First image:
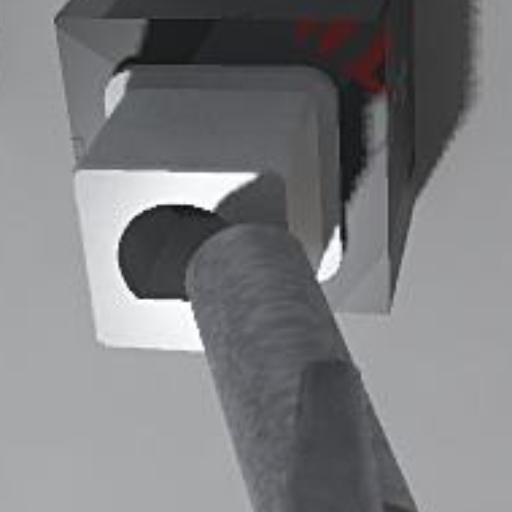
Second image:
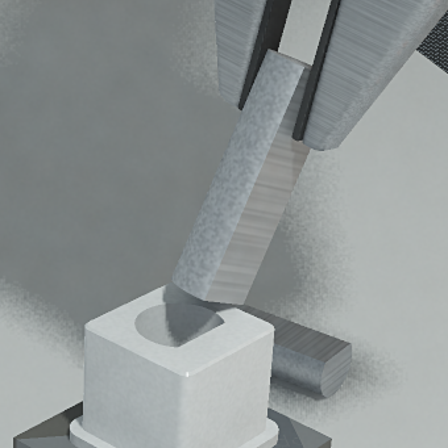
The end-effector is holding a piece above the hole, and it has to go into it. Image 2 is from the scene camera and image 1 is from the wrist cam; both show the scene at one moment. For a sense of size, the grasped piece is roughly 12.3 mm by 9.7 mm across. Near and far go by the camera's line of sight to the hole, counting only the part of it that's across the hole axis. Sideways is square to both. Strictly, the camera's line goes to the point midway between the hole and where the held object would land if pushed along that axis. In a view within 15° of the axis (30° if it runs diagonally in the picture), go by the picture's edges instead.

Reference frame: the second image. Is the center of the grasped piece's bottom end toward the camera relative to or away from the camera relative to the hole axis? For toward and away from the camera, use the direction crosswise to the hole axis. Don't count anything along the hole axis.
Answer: Away

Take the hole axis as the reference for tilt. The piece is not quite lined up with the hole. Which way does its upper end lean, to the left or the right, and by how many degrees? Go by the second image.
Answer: To the right, 19°

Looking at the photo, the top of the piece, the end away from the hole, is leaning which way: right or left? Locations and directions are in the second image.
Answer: right

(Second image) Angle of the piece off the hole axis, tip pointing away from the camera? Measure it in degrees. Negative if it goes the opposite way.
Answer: -15

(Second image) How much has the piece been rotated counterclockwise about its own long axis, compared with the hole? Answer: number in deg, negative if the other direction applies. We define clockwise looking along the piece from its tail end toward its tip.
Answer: -3
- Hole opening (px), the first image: (184, 264)
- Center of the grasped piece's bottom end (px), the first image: (247, 275)
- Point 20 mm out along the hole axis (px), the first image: (131, 378)
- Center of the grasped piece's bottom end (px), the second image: (207, 293)
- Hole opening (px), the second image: (180, 324)
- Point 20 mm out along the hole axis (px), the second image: (186, 206)
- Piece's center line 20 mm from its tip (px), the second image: (258, 175)
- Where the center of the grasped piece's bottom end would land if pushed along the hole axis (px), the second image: (207, 308)
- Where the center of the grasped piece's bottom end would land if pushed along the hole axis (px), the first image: (252, 262)
